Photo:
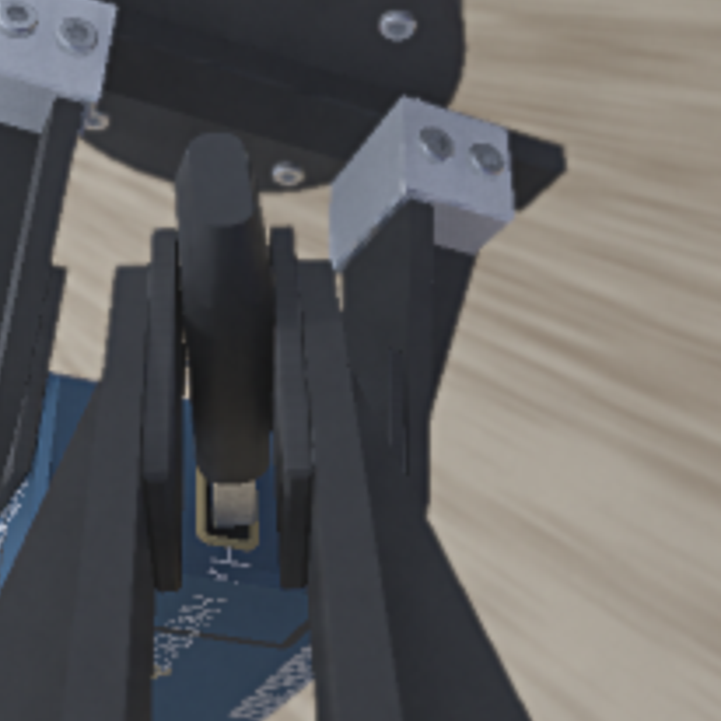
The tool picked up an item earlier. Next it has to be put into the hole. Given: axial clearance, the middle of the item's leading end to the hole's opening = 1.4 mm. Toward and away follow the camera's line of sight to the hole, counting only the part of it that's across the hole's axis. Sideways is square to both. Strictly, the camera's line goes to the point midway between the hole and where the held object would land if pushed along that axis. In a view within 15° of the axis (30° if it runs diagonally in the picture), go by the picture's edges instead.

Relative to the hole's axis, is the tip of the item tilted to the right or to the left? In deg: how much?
Right, 20°

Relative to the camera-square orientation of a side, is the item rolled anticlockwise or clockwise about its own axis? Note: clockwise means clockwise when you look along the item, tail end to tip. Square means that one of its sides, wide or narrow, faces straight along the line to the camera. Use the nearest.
Anticlockwise

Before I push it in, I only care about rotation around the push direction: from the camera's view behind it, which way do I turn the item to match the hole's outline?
Clockwise

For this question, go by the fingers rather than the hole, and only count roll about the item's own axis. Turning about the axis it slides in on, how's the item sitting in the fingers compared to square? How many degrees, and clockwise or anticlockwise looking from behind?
5 degrees anticlockwise

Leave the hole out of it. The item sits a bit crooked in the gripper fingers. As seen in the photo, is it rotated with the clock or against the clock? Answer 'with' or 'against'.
against

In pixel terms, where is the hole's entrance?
(227, 482)

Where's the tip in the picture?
(229, 476)

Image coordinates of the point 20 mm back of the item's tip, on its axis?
(225, 361)

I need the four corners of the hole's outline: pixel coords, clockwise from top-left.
(205, 426), (248, 434), (250, 542), (204, 534)

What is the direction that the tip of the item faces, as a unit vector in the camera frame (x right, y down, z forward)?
[0.02, 0.73, 0.68]

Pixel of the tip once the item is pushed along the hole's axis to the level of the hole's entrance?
(224, 482)

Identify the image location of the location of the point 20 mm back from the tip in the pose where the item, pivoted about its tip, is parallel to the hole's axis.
(303, 380)

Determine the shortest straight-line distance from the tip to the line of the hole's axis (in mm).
0 mm
